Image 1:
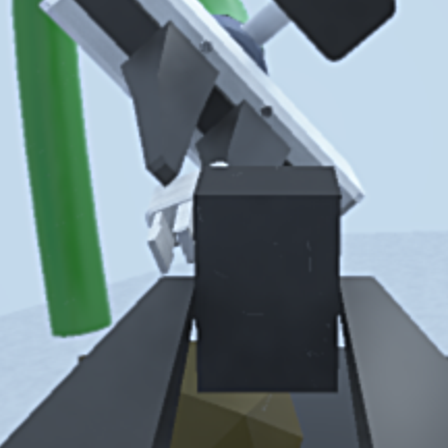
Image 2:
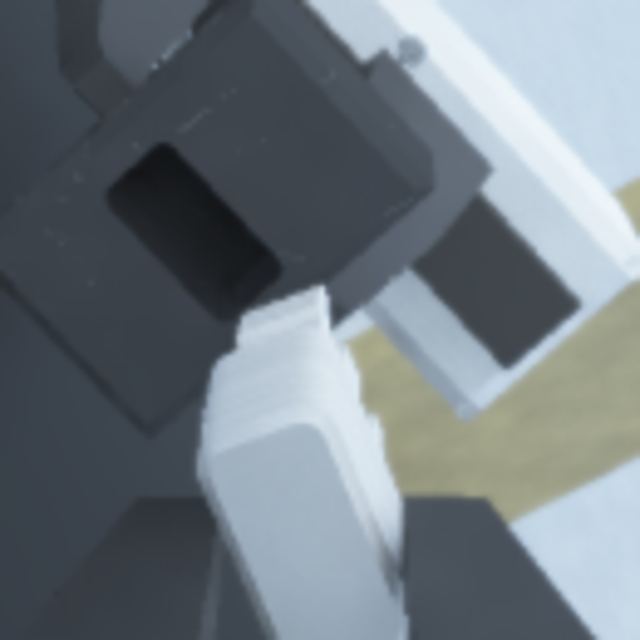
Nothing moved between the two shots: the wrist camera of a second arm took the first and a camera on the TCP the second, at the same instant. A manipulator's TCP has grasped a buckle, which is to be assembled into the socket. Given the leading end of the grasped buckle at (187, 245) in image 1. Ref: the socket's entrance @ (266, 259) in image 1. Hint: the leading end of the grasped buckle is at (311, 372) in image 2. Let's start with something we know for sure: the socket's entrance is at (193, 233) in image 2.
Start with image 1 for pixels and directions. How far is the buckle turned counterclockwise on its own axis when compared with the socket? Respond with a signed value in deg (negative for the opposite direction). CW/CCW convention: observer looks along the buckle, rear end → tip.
-21
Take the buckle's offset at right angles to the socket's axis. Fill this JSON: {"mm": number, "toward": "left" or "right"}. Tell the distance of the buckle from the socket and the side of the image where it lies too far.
{"mm": 16, "toward": "left"}
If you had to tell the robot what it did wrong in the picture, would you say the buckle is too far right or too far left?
I'd say it's too far left.
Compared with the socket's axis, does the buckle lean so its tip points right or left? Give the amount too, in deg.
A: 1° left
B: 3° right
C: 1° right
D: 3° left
B
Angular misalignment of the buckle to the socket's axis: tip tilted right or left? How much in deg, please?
Right, 3°
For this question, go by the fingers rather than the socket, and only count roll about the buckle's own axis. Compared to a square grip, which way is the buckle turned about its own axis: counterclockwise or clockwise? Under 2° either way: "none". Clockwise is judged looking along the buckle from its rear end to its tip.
Counterclockwise
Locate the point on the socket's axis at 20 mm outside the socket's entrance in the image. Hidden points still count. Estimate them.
(267, 225)
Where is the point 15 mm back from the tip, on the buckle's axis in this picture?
(191, 222)
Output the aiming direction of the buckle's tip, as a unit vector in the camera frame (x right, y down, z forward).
[0.05, 0.22, -0.97]
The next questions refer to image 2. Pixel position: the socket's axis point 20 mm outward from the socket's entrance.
(172, 285)
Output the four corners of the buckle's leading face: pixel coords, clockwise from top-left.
(241, 315), (321, 284), (381, 429), (301, 459)
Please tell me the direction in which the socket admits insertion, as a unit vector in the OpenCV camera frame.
[0.02, -0.16, 0.99]
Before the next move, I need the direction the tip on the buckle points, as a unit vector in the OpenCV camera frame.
[0.00, -0.20, 0.98]
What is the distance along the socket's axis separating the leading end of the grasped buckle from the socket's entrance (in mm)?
6 mm
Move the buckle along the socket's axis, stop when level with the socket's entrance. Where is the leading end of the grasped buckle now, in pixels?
(313, 353)
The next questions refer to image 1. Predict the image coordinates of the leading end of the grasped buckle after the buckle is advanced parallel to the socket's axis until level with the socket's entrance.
(184, 256)
